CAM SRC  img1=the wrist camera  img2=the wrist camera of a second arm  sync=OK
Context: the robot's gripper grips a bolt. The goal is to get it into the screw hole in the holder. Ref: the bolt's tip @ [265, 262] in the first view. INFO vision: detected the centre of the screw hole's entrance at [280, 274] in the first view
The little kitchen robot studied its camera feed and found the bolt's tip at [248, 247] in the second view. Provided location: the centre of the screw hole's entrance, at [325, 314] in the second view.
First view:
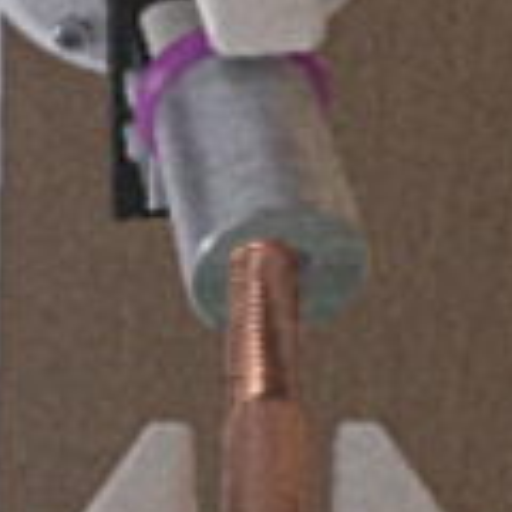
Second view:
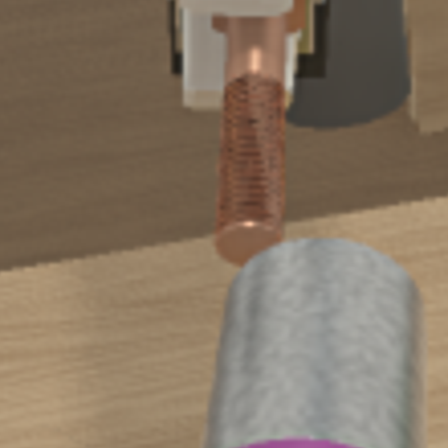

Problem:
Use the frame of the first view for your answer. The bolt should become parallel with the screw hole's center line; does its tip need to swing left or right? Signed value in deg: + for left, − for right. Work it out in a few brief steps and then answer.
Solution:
Tip at [265, 262]
20 mm back along its center line: [264, 447]
If it were straight, that would be at [318, 456]
The difference has a component of 49.1 px left
At about 13.89 px/mm, that's 49.1 / 13.89 = 3.5 mm
Its back end leans asin(3.5 / 20) = 10° that way, so its tip points right
So: 10

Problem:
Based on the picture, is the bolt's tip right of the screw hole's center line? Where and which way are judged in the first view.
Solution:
No

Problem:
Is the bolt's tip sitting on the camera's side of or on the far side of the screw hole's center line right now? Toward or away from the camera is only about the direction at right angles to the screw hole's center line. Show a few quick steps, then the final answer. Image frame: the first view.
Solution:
The first view: tip at [265, 262], screw hole at [280, 274]
The second view: tip at [248, 247], screw hole at [325, 314]
Let g be the gap along the axis, d the offset away from the first view's camera, and s the offset to the right in the first view
s ≈ -1.0 mm
In the first view it looks -1.3 mm out along the axis: 0.73 g + 0.68 d = -1.3
In the second view it looks -6.9 mm across the axis (right is positive): 0.98 d - 0.18 s = -6.9
Solving: g = 4.9 mm, d = -7.2 mm
So: Camera's side

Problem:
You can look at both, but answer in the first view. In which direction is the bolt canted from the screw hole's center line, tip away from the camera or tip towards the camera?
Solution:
Away
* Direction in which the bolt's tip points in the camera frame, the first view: [-0.02, -0.54, 0.84]
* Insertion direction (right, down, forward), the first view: [-0.21, -0.59, 0.78]
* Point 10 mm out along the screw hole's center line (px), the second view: [331, 238]
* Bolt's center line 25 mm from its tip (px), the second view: [256, 45]
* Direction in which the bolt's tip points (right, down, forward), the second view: [-0.01, 0.70, -0.71]
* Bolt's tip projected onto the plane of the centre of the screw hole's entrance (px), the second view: [242, 285]
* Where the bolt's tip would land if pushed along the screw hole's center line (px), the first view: [254, 221]

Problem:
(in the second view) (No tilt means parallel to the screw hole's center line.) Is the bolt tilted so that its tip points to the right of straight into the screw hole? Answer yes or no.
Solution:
yes

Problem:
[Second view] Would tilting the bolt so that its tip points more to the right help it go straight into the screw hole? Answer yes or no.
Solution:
no
